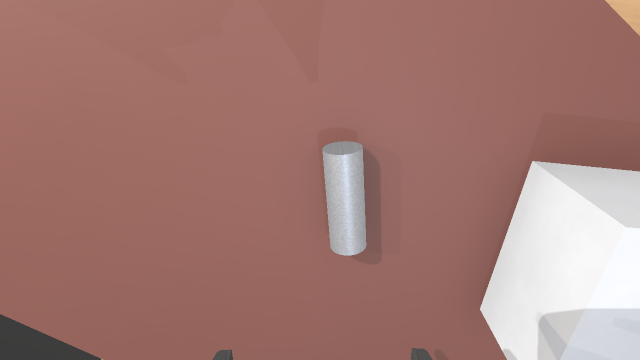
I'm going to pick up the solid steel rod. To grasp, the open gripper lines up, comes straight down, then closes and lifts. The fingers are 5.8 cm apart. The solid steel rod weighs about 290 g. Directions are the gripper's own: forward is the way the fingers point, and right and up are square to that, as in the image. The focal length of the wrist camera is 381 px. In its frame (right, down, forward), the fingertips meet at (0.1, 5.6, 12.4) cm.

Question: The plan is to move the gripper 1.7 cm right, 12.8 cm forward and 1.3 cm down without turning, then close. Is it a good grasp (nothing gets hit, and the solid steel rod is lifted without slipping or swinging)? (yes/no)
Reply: no

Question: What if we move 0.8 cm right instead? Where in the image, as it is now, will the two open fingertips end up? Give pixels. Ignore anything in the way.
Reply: (257, 354) and (435, 352)

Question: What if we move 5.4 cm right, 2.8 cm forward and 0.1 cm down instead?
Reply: (384, 296) and (531, 295)
